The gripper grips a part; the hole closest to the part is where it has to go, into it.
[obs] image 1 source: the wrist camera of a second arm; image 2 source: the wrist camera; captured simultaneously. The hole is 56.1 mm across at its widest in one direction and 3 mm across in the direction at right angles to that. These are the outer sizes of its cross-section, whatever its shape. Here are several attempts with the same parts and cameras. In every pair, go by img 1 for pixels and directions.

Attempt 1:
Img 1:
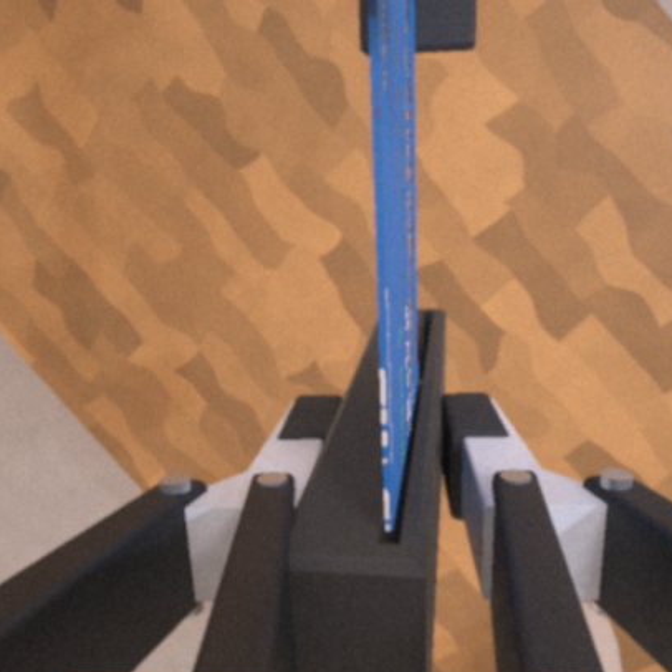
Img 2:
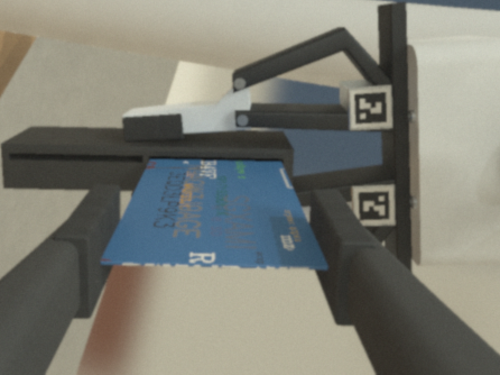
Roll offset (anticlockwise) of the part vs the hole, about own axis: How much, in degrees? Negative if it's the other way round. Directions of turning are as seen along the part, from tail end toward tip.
0.0
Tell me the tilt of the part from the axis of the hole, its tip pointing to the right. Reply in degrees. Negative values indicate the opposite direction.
0.0
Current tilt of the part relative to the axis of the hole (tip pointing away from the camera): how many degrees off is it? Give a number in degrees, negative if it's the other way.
0.0
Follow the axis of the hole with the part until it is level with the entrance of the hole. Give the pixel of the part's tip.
(405, 444)
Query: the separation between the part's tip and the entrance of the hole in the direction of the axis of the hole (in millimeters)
1.1 mm

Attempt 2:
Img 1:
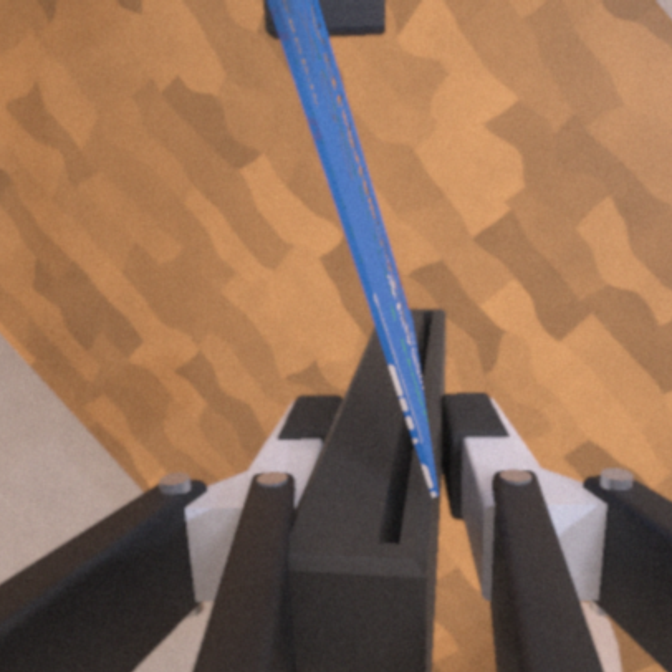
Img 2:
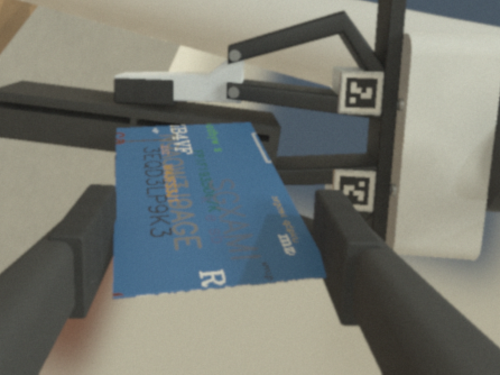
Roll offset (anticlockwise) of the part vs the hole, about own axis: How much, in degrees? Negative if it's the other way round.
+6.3
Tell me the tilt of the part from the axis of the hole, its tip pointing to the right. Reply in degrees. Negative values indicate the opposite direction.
+14.1
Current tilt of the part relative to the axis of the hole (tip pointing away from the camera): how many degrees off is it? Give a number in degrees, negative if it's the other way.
+11.5
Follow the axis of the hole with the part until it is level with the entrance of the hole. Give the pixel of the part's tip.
(421, 426)
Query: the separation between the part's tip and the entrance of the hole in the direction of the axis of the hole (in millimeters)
6.6 mm

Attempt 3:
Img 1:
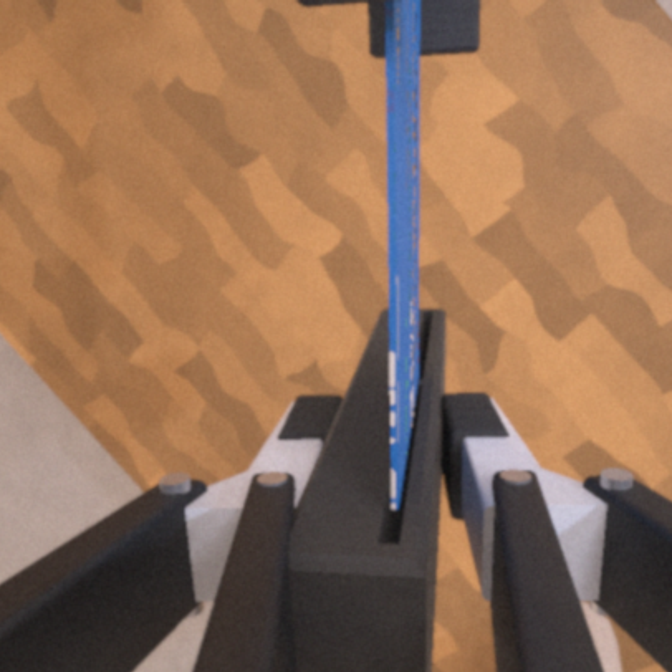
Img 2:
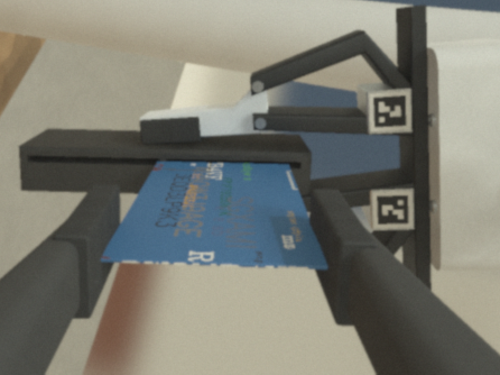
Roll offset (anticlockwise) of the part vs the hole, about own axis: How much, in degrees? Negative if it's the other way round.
+0.5
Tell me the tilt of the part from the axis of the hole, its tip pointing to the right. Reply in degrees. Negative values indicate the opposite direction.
-0.7
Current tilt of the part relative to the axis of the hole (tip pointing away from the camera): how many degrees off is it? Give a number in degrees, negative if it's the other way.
-1.5
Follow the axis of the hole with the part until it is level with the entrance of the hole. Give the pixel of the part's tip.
(408, 433)
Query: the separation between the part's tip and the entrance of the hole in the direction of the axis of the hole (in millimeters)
0.9 mm

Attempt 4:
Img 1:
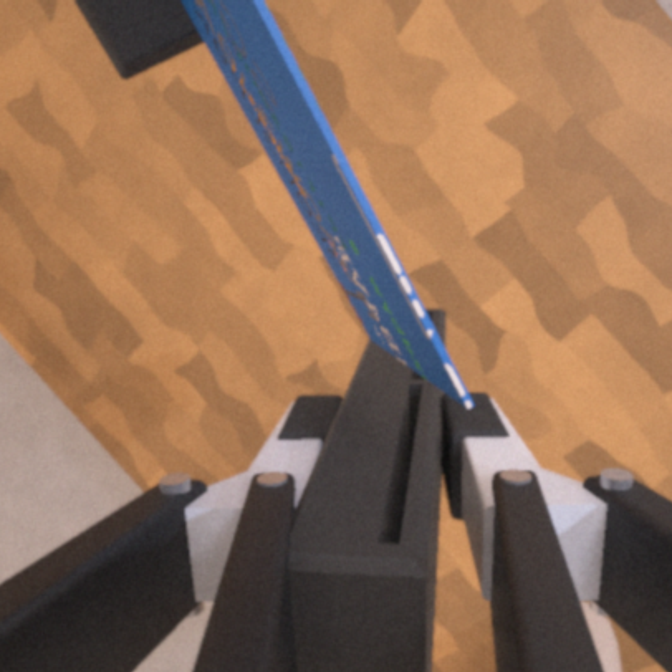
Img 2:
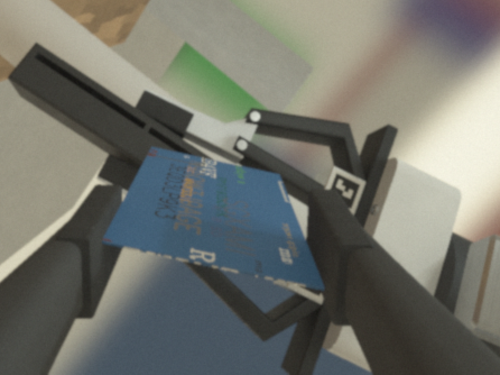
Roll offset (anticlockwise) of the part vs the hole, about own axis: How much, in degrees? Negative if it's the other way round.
+21.8
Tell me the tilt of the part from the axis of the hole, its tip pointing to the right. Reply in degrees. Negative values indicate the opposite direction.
+26.4
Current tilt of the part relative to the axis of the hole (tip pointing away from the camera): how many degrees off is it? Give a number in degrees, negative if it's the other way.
-0.7
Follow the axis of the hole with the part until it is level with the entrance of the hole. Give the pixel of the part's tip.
(411, 451)
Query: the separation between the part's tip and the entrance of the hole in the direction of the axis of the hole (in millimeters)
15.2 mm

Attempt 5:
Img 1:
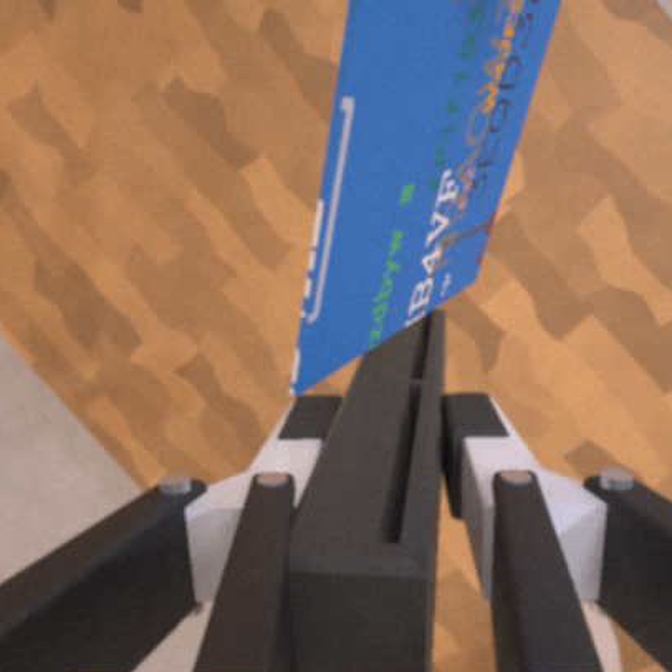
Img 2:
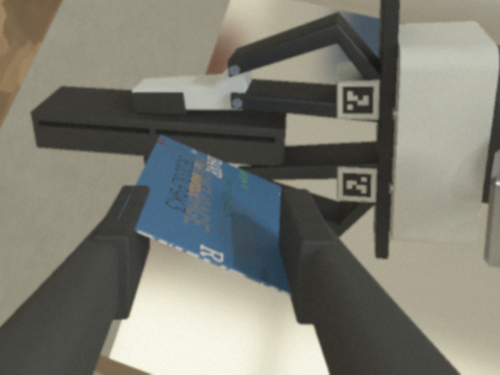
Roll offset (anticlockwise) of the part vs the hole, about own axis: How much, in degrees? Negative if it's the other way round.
-22.8
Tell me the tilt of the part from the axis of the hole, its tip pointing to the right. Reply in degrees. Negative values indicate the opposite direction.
-13.7
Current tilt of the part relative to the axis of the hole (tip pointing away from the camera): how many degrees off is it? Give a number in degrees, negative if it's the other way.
+9.8
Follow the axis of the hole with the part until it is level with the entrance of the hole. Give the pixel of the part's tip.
(405, 463)
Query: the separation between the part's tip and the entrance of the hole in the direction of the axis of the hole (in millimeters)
22.7 mm

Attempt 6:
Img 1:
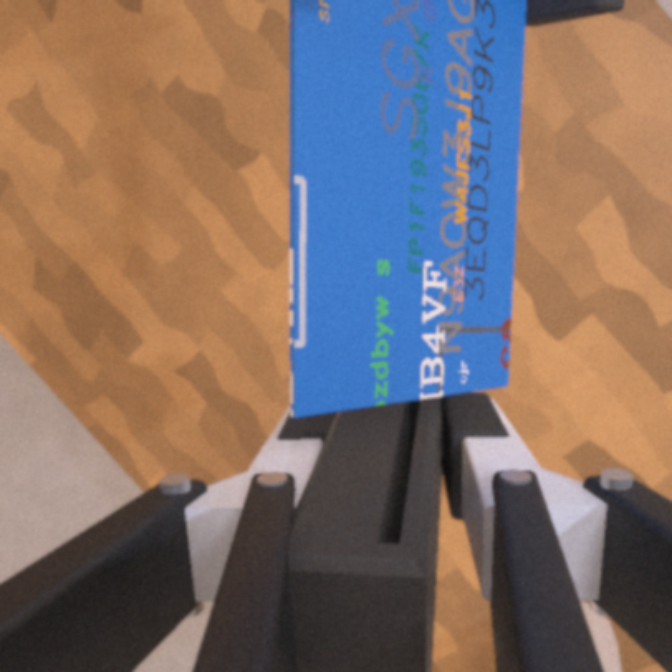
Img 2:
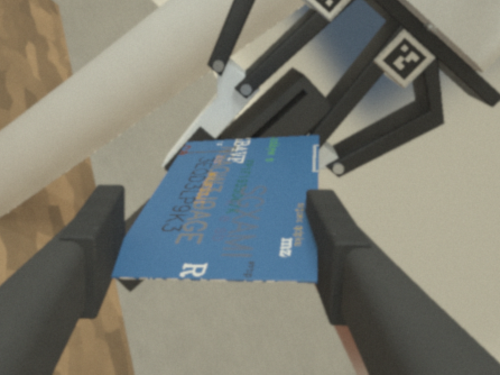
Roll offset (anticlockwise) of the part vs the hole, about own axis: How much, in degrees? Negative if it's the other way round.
-36.2
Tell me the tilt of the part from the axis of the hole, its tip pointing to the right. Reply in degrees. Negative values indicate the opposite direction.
-2.2
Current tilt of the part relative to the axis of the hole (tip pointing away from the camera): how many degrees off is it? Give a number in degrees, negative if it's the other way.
-14.6
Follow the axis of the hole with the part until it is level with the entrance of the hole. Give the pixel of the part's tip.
(419, 441)
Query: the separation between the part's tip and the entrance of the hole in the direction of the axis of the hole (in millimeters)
7.8 mm
